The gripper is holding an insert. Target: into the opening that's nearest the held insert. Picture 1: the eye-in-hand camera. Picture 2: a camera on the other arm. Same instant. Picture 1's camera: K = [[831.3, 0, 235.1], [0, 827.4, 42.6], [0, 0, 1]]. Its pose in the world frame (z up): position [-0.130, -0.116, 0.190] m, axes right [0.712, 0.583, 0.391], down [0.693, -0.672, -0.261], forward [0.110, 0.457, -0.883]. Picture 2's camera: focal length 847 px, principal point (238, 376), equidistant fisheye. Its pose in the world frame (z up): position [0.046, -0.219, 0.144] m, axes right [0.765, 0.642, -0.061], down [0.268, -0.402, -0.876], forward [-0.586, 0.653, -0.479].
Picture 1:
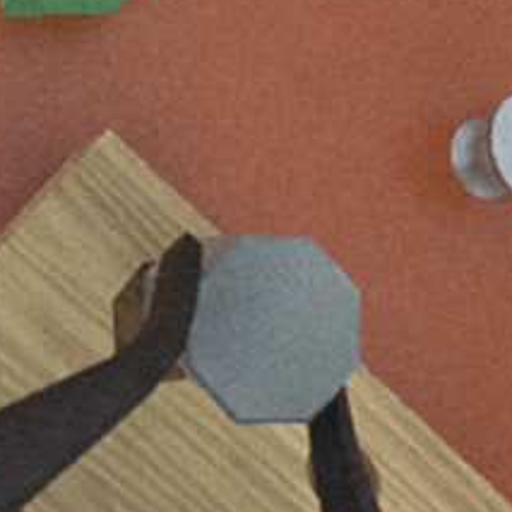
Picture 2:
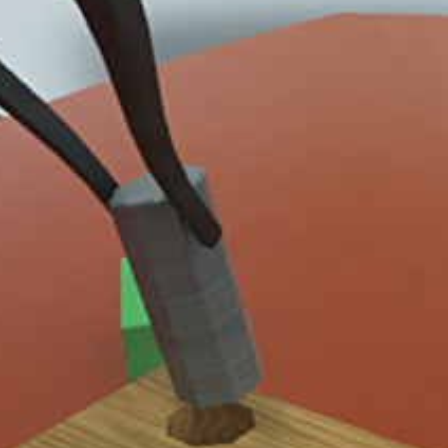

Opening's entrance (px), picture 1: (170, 319)
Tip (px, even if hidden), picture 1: (203, 299)
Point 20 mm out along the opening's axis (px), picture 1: (207, 323)
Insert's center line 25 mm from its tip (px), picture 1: (228, 309)
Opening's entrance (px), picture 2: (210, 421)
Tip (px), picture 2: (221, 383)
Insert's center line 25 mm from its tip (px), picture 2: (193, 298)
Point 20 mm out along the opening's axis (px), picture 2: (204, 352)
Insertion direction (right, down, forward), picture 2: [0.06, 0.88, 0.48]
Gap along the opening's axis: 9.0 mm
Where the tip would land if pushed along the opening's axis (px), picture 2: (223, 413)
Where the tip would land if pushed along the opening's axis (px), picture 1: (186, 299)
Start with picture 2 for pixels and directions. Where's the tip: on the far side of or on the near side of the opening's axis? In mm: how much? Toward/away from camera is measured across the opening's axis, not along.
3.5 mm to the far side
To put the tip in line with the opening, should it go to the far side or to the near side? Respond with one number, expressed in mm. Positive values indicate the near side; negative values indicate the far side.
3.5
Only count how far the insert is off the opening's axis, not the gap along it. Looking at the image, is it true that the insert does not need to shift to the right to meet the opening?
Yes
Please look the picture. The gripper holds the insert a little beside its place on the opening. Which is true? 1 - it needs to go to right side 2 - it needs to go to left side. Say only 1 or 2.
2
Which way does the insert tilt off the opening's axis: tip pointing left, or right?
Right
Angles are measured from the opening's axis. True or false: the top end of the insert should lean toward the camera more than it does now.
False
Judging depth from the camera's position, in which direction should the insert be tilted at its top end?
Away from the camera's position
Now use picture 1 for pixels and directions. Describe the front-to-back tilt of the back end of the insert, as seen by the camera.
Leaning toward the camera
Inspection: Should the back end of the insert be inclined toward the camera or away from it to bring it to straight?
The back end should be inclined 11° away from the camera.
